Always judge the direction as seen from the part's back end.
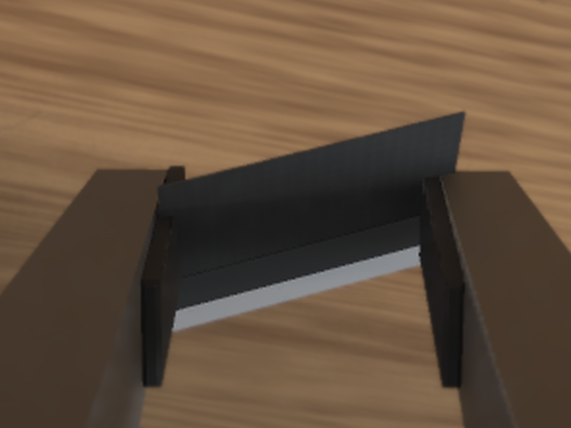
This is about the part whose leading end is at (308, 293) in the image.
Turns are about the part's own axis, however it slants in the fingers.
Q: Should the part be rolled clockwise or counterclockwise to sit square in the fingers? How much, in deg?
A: clockwise, 17.4 deg
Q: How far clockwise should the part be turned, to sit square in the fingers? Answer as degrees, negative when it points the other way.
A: +17.4
